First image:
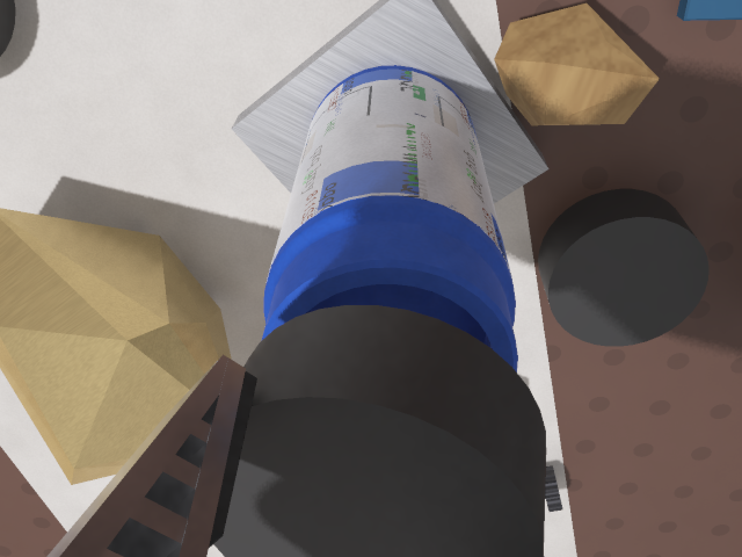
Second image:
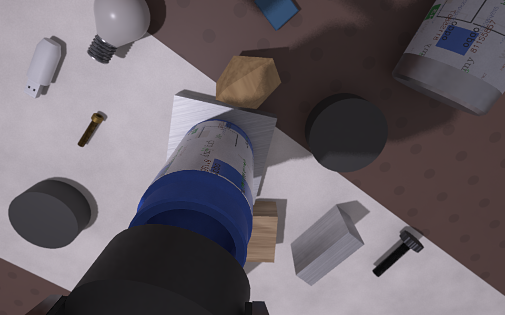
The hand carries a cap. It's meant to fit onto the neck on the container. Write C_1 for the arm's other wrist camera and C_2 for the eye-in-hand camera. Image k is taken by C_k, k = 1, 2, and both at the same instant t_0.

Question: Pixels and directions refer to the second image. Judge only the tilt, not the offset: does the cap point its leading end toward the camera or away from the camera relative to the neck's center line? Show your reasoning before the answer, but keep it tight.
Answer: Leading end at (176, 280)
10 mm back along its center line: (165, 306)
If it were straight, that would be at (169, 303)
The difference has a component of 3.8 px away from the camera
At about 2.22 px/mm, that's 3.8 / 2.22 = 1.7 mm
Its rear end leans asin(1.7 / 10) = 10° that way, so its leading end points toward the camera
=> Toward
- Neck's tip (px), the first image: (387, 372)
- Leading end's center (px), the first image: (386, 430)
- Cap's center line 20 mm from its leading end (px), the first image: (358, 528)
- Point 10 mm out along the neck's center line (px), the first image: (387, 409)
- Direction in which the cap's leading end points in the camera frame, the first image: [0.22, -0.55, 0.81]
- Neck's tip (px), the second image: (186, 251)
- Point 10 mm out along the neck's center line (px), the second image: (180, 269)
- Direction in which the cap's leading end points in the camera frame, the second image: [0.16, -0.51, 0.85]
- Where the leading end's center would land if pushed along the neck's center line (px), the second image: (185, 251)
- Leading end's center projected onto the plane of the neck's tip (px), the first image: (387, 371)
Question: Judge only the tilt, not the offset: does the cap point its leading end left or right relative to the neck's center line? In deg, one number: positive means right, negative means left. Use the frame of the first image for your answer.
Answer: +11
